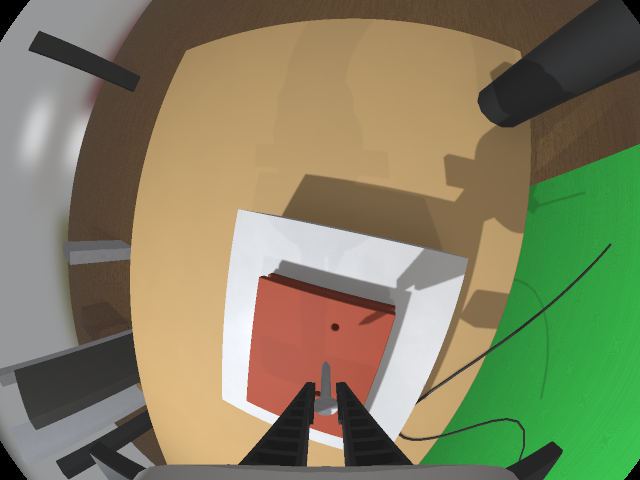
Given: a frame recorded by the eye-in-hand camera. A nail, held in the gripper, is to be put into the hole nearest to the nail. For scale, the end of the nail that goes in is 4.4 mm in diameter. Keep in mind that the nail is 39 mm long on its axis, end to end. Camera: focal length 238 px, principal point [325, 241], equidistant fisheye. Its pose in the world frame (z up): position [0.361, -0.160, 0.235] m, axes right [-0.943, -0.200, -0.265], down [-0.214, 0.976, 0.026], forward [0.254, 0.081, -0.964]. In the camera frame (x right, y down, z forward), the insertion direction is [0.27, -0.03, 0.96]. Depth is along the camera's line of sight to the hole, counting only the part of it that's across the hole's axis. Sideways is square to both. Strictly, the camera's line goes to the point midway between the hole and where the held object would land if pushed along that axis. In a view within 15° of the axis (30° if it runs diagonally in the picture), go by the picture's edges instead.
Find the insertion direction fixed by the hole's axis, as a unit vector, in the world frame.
[0.00, 0.00, -1.00]
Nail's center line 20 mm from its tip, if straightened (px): [314, 381]

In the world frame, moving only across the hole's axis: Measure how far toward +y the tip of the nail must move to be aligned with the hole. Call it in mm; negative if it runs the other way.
-9.0
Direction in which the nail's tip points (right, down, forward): [0.00, 0.00, 1.00]
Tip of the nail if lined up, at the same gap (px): [323, 345]
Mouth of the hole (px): [335, 327]

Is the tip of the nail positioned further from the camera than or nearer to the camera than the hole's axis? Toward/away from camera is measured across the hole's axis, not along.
Further

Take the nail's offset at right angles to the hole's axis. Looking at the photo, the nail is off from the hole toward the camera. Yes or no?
No

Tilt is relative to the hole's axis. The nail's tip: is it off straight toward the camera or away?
Away, by 8°.

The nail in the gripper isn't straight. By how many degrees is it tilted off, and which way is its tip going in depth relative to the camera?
8°, tip away from the camera

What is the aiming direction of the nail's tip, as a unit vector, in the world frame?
[0.25, 0.08, -0.96]
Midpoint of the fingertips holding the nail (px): [325, 386]

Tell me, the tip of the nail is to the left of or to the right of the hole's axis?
Right

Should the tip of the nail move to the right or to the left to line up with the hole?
Left
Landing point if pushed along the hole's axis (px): [337, 341]
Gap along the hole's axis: 26.3 mm
